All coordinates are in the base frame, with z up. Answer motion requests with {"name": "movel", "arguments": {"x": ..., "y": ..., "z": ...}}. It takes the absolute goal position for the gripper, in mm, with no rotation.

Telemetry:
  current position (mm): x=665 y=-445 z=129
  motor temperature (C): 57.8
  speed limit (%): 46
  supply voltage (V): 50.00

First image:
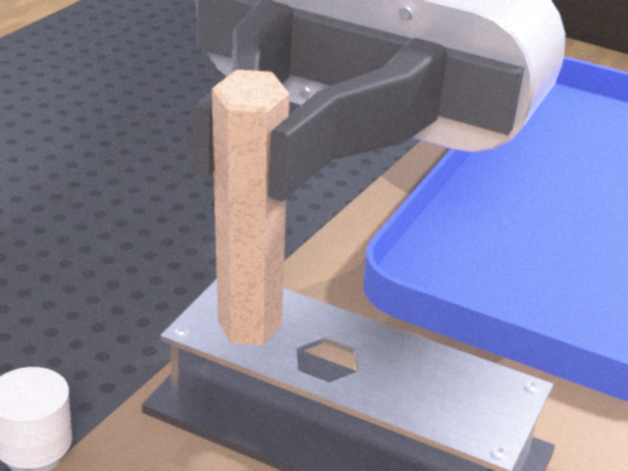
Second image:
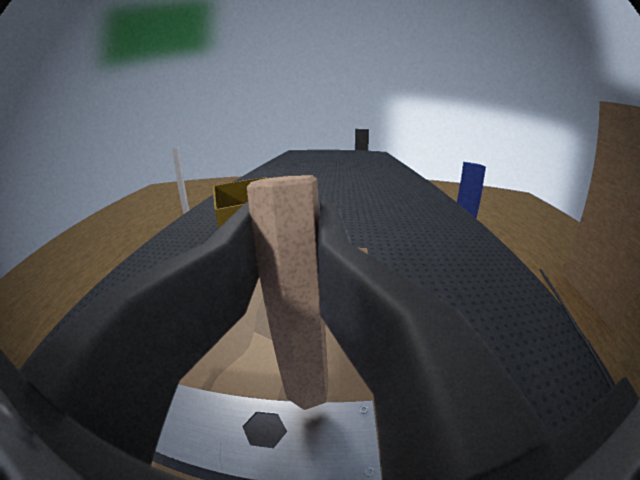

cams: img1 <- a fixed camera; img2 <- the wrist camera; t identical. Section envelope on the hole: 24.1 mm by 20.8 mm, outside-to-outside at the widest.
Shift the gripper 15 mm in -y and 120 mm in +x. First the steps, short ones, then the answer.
Now at x=665 y=-445 z=129
Move by x=120 y=-15 z=0
x: 665 + 120 = 785
y: -445 - 15 = -460
z: 129 + 0 = 129
Final answer: {"name": "movel", "arguments": {"x": 785, "y": -460, "z": 129}}
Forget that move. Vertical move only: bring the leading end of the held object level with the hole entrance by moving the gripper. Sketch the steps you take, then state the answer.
Now at x=665 y=-445 z=129
Move by x=0 y=0 z=-17
x: 665 + 0 = 665
y: -445 + 0 = -445
z: 129 - 17 = 112
Final answer: {"name": "movel", "arguments": {"x": 665, "y": -445, "z": 112}}
